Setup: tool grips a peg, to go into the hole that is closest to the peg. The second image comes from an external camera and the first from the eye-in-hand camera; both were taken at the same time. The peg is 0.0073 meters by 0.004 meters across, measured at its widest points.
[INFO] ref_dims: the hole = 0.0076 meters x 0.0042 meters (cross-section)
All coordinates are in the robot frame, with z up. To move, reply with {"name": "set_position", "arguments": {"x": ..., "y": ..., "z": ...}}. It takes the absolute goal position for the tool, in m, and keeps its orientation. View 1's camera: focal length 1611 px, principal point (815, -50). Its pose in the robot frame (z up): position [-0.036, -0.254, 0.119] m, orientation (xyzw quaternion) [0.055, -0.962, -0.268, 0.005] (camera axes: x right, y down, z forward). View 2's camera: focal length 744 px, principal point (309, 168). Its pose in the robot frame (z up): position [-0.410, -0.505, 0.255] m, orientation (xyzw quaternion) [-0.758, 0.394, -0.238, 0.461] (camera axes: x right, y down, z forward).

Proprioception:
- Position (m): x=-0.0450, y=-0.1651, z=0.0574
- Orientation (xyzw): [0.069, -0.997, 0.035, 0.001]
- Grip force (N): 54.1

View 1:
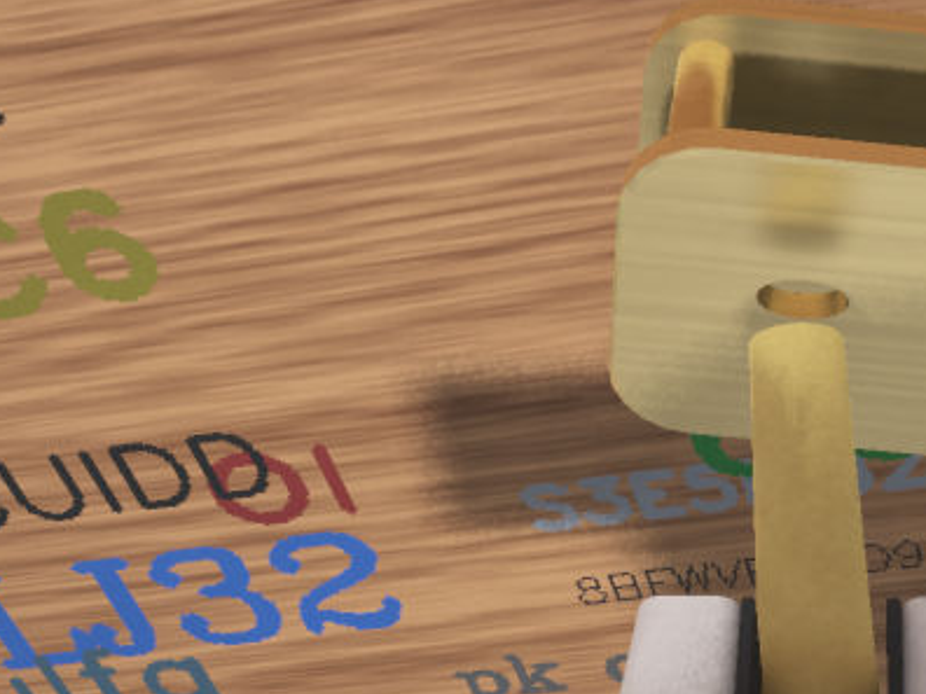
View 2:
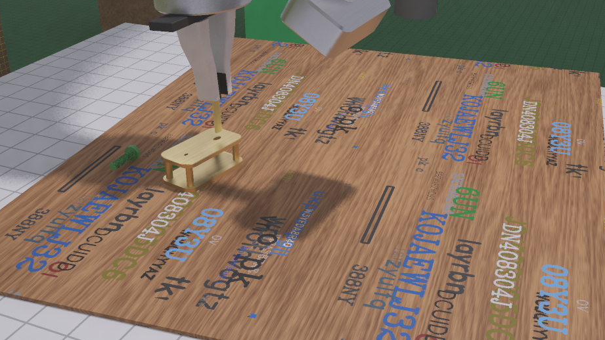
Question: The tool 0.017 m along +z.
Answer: {"name": "set_position", "arguments": {"x": -0.0450, "y": -0.1651, "z": 0.0744}}
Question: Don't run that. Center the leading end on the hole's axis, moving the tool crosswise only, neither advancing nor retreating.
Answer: {"name": "set_position", "arguments": {"x": -0.0455, "y": -0.1637, "z": 0.0574}}
